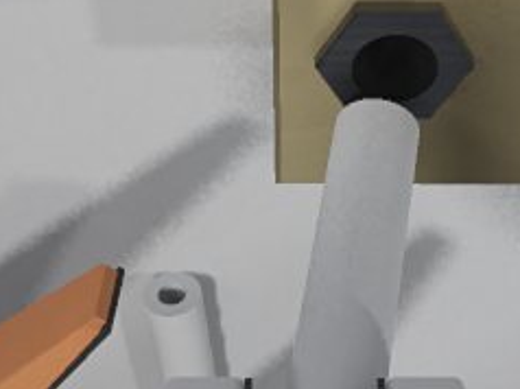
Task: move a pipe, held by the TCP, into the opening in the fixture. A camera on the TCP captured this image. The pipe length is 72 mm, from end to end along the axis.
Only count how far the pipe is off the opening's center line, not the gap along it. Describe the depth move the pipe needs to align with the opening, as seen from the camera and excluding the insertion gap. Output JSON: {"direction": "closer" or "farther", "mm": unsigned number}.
{"direction": "closer", "mm": 7}
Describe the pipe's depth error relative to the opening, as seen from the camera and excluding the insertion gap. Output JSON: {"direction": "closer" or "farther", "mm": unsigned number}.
{"direction": "farther", "mm": 7}
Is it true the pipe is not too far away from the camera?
No
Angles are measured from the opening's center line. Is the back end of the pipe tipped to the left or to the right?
left
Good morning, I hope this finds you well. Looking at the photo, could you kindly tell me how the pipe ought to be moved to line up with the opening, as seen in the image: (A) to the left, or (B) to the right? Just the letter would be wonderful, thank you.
B
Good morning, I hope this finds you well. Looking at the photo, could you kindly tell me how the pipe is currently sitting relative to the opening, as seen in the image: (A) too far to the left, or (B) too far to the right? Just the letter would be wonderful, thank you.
A
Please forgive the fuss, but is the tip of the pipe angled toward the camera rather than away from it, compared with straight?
Yes
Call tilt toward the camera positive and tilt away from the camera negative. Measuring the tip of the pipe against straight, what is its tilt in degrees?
+4°
